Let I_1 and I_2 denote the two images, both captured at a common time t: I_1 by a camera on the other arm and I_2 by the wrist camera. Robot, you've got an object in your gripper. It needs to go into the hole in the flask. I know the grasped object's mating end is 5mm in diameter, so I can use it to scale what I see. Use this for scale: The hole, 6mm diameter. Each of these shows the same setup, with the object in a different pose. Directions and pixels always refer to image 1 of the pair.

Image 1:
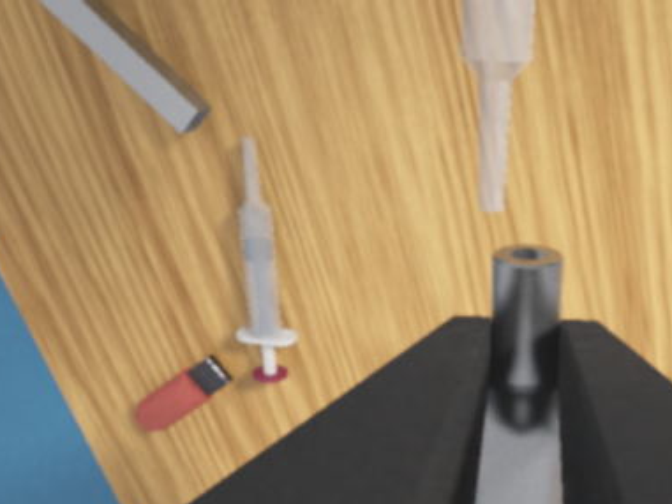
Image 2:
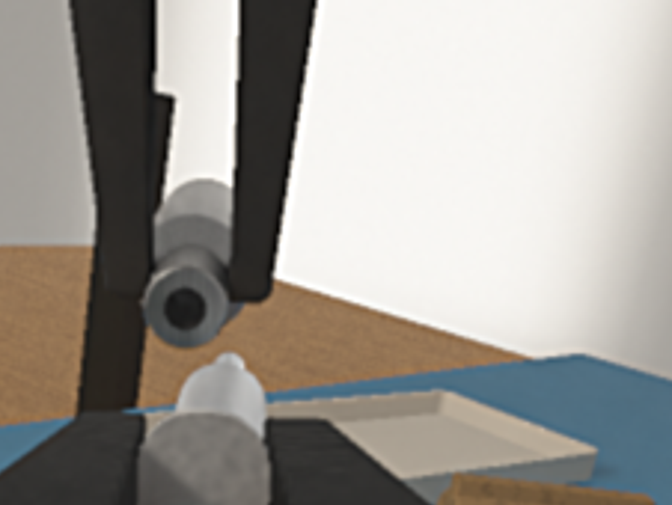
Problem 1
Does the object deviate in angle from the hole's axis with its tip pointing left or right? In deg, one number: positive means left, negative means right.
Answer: 1
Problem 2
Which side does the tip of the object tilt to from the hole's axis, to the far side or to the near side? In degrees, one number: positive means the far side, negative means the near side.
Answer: 1
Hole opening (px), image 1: [528, 254]
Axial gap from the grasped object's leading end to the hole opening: 5.3 mm

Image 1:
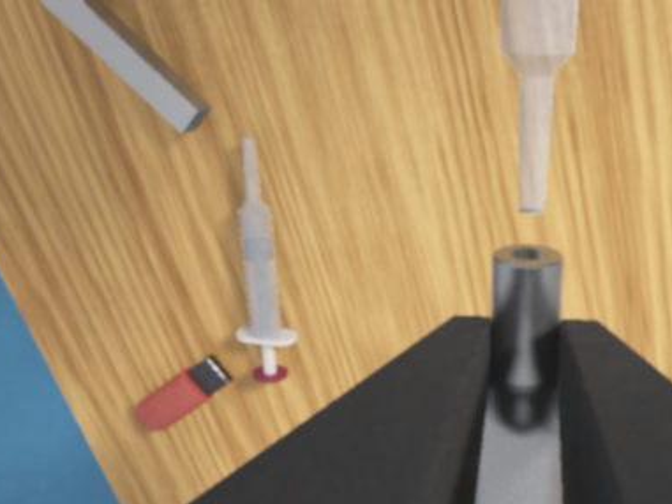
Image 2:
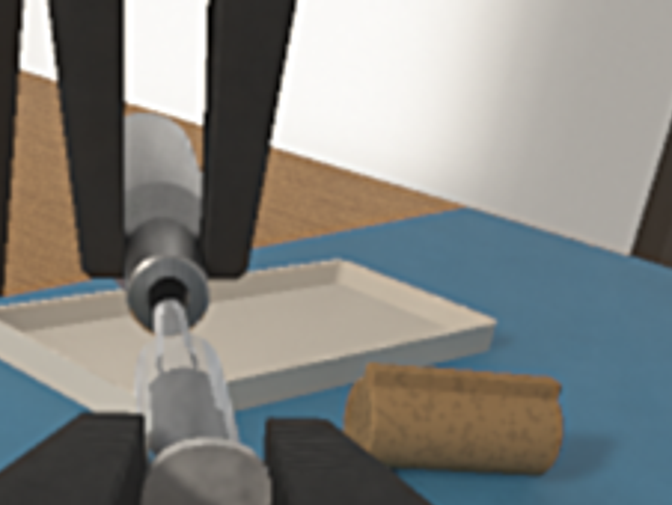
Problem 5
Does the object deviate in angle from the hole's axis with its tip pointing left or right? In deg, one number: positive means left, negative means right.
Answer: 0
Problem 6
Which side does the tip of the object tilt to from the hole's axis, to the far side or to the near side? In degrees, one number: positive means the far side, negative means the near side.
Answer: 0
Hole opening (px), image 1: [528, 254]
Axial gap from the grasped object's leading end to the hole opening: 6.7 mm

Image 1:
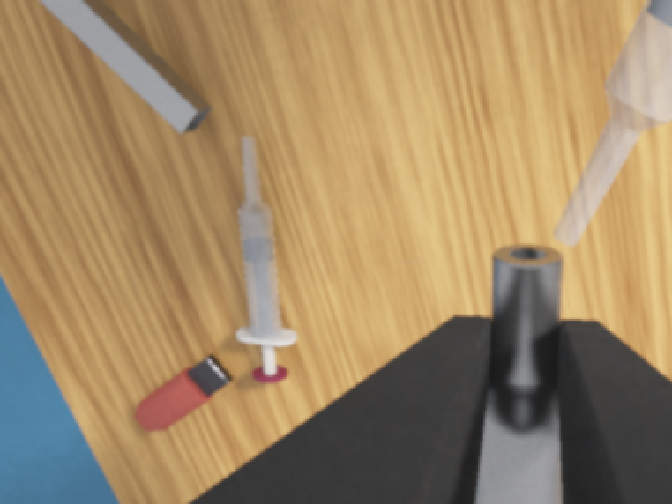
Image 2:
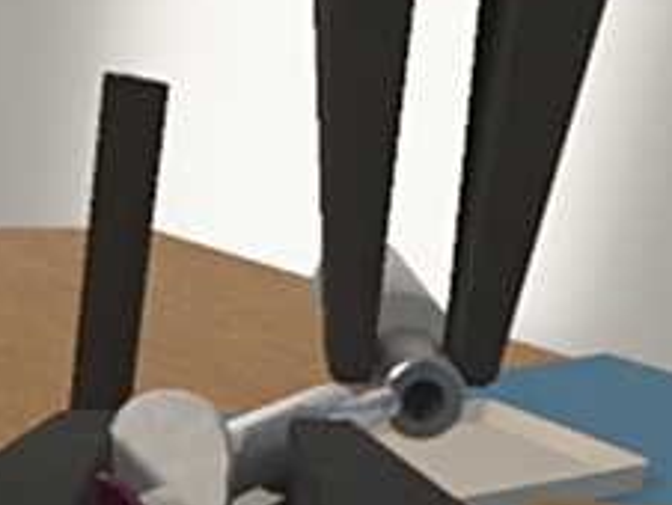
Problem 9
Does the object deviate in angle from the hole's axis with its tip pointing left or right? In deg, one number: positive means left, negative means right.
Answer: 24
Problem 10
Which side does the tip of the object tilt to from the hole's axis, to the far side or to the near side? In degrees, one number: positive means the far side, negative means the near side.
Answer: 5
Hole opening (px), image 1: [528, 254]
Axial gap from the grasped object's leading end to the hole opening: 2.7 mm

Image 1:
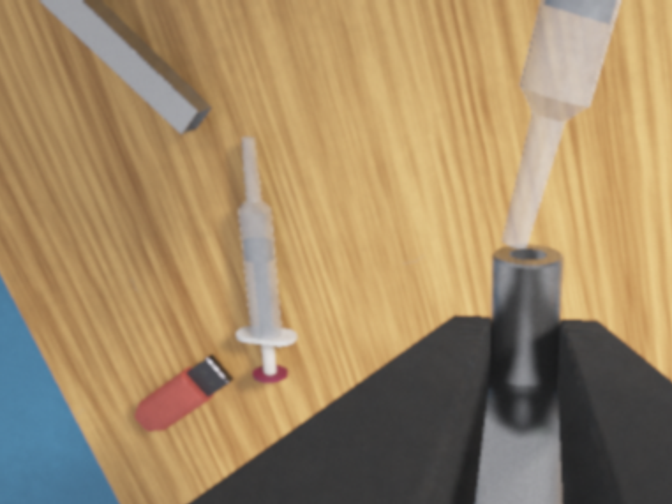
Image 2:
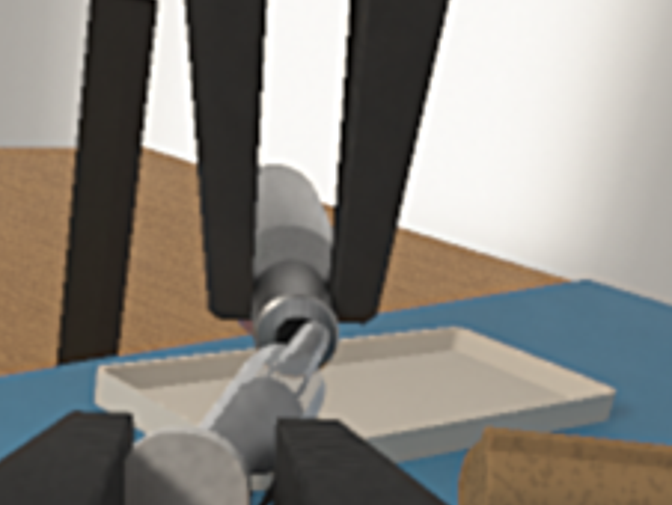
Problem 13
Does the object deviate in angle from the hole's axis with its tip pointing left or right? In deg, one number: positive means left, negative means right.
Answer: 14
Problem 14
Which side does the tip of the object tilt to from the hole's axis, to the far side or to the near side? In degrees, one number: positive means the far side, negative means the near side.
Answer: -1
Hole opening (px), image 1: [528, 254]
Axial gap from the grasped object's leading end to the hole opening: 1.8 mm
